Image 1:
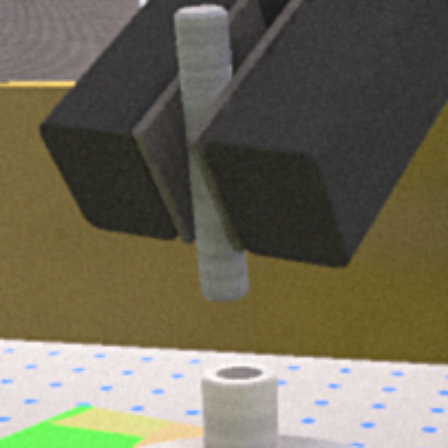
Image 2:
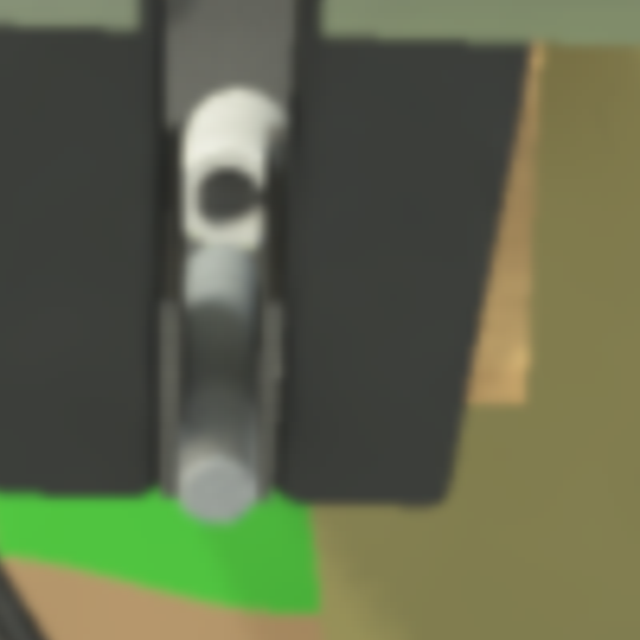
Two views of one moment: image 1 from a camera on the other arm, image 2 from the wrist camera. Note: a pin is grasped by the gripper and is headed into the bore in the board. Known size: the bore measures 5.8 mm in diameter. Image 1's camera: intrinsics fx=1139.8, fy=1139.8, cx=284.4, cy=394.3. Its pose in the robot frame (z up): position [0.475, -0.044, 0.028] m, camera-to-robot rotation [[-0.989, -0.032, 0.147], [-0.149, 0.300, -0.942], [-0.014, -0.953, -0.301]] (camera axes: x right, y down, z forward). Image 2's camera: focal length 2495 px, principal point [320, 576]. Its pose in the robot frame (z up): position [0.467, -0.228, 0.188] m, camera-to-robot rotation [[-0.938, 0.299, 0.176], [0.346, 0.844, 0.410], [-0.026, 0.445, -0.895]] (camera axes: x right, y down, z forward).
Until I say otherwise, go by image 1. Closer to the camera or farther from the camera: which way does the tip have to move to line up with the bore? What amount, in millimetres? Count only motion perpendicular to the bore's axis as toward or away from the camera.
farther, 2.2 mm
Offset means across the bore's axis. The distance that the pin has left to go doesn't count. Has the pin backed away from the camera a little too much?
No
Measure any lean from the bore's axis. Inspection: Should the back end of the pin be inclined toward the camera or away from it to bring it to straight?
The back end should be inclined 10° away from the camera.
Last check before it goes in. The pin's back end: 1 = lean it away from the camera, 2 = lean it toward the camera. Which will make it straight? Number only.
1
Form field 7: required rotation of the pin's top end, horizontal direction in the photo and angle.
Right, 3°
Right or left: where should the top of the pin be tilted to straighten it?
right
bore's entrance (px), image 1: [239, 373]
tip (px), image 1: [225, 294]
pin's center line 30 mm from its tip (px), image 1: [201, 23]
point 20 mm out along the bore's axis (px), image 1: [234, 204]
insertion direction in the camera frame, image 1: [0.01, 0.95, 0.30]
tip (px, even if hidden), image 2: [221, 269]
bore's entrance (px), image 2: [228, 199]
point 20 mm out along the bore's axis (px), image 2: [212, 282]
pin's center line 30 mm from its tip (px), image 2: [217, 483]
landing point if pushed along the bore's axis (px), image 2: [229, 229]
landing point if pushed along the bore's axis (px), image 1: [227, 378]
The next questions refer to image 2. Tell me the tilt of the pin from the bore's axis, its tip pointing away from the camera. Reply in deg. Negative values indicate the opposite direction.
-9
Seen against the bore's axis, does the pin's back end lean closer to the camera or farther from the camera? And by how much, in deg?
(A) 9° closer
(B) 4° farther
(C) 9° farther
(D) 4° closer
C
